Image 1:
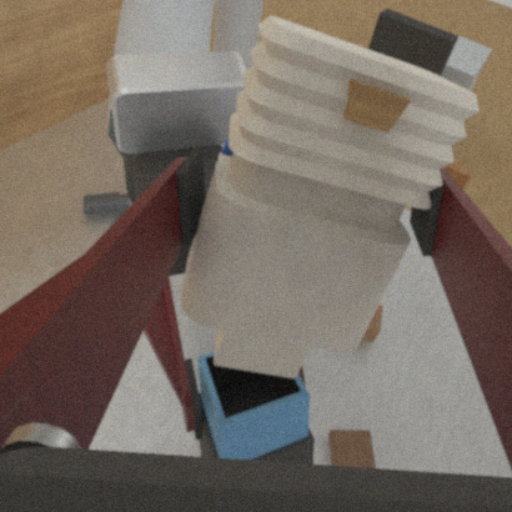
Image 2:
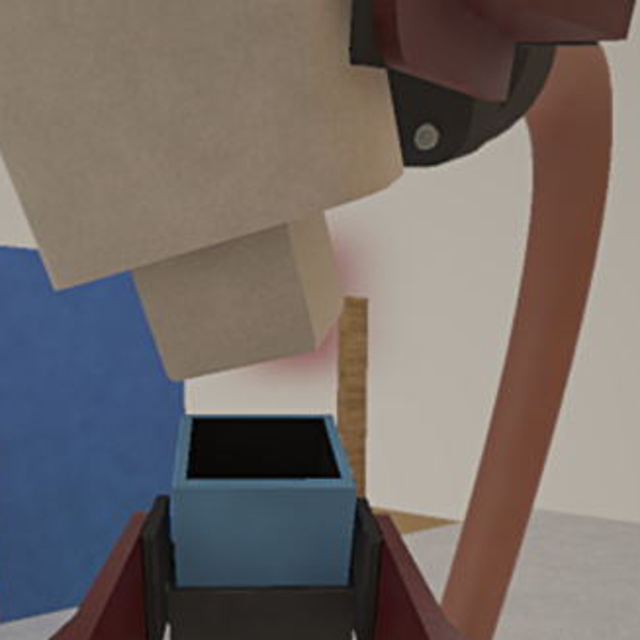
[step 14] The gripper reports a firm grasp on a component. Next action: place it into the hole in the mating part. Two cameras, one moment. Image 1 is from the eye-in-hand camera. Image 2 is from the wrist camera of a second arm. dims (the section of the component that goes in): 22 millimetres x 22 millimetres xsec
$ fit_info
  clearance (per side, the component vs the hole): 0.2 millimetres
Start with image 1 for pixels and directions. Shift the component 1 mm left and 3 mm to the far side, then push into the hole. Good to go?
No. Swing the component's tail end 18° left, pivoting on its tip. Twist it 18° counterclockwise, as seen from its tail end. Then make that move, and slide it straight in.
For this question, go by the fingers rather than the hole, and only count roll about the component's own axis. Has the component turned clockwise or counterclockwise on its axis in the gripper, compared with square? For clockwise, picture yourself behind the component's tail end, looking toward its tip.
counterclockwise
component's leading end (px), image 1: [253, 341]
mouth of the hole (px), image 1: [251, 374]
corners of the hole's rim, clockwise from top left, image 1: [204, 358], [272, 337], [301, 391], [225, 418]
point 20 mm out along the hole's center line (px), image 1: [250, 321]
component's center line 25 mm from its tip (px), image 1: [281, 269]
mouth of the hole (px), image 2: [260, 445]
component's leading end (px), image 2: [262, 345]
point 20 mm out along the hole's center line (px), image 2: [263, 316]
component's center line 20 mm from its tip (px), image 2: [221, 202]
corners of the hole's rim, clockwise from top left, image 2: [191, 417], [323, 417], [342, 479], [185, 480]
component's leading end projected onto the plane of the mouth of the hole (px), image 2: [260, 438]
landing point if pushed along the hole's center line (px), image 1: [254, 381]
